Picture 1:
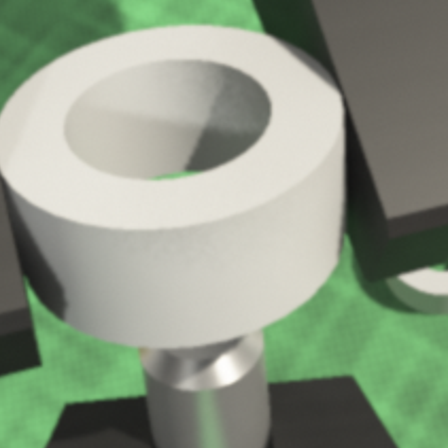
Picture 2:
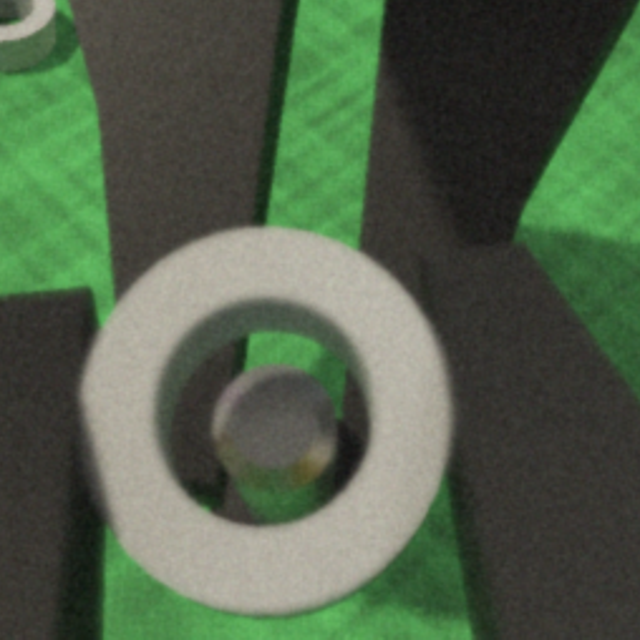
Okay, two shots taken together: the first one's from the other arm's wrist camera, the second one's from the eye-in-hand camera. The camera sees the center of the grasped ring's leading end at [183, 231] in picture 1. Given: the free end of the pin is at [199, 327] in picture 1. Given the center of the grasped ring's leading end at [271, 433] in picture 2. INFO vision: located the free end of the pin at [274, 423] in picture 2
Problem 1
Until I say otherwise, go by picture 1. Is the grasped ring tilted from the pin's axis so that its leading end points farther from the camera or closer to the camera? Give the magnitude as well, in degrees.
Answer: 0 deg
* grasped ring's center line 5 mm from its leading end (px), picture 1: [175, 173]
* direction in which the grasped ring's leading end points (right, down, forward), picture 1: [0.08, 0.82, 0.57]
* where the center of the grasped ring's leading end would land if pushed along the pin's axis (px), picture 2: [275, 450]
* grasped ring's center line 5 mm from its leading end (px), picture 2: [267, 421]
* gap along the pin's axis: 7 mm
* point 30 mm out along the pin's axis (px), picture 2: [249, 327]
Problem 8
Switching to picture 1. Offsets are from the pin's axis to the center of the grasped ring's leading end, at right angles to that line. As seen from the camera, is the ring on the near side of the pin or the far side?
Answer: far
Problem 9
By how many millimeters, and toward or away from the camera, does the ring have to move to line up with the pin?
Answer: 2 mm toward the camera.
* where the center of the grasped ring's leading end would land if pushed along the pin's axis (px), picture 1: [193, 310]
